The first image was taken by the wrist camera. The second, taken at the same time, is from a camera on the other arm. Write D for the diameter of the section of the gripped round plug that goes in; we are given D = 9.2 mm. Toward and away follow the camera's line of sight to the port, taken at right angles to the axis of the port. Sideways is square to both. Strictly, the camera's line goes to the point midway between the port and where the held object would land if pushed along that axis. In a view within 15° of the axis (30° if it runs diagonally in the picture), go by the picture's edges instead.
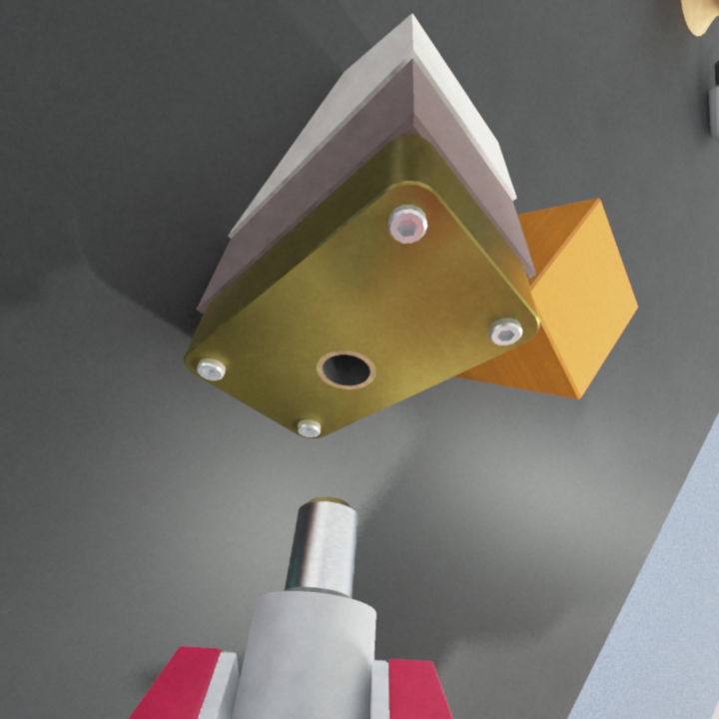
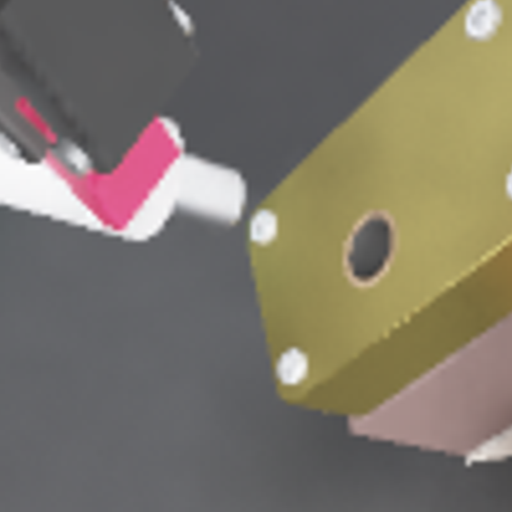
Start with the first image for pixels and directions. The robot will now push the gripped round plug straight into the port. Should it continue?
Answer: Yes. It's lined up and straight, so push it straight in.
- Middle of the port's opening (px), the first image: (346, 370)
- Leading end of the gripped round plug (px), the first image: (329, 505)
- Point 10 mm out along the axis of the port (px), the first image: (341, 412)
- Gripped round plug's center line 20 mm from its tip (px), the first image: (309, 663)
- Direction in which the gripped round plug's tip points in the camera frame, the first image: [0.08, -0.74, 0.67]
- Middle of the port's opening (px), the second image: (370, 248)
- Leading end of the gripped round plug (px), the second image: (230, 205)
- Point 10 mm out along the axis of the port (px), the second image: (321, 233)
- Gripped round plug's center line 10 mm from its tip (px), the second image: (172, 187)
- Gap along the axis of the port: 0.027 m
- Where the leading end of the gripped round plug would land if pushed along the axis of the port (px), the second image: (370, 249)
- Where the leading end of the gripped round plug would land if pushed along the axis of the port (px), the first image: (346, 370)
